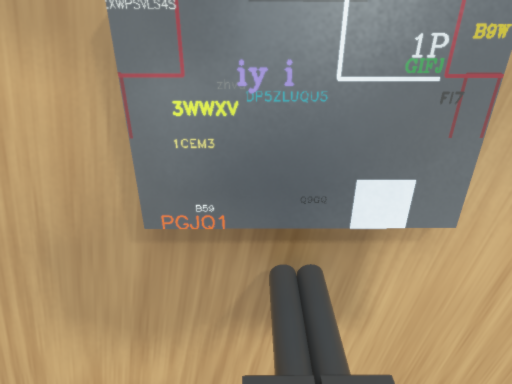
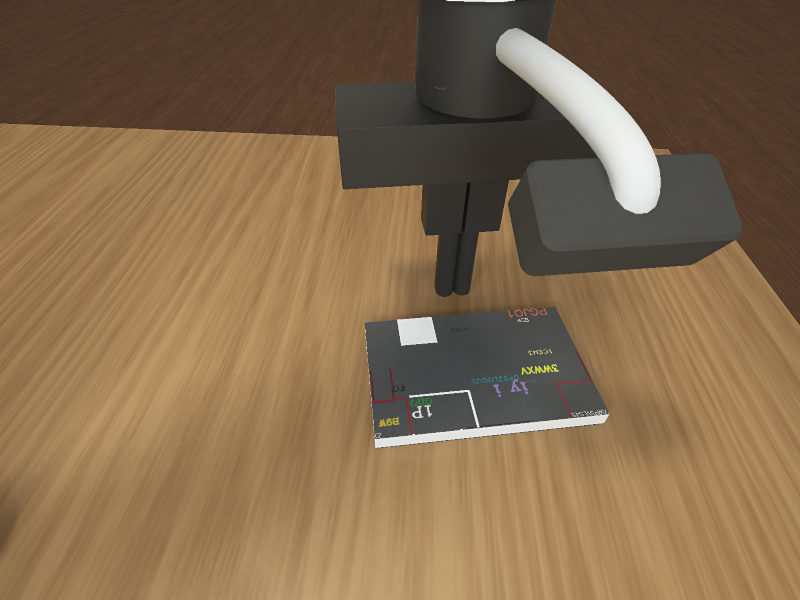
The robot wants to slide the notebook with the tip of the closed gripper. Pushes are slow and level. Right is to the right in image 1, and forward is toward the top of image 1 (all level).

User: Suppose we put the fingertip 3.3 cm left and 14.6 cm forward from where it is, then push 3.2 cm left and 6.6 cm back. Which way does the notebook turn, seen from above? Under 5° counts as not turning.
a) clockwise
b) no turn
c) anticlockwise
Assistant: c
